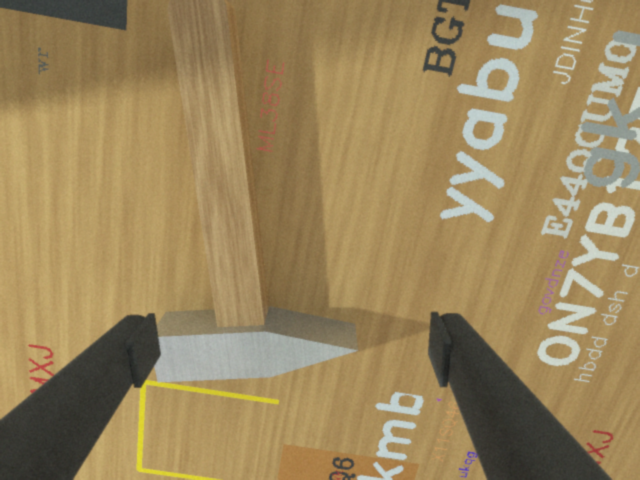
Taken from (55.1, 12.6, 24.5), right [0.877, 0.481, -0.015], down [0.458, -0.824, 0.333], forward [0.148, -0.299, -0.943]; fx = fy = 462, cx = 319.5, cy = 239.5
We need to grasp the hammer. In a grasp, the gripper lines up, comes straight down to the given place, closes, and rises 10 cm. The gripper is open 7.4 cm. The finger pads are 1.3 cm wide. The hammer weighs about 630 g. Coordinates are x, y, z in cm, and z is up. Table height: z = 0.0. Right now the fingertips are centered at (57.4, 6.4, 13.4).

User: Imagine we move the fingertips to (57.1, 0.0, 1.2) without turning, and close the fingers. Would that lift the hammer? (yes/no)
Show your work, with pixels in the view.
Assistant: Open fingertips: (185, 303) and (316, 302)
Their height above the table: 1.2 cm
Way in: clear.
The fingers overlap it by 1.0 cm from their tips.
Width at the pads: 2.5 cm
Once gripped, the pads press on it head-on.
Weight: about 630 g
Center of mass: (238, 329), 1.5 cm horizontally from the middle of where it's gripped
The pads can hold that.
Answer: yes
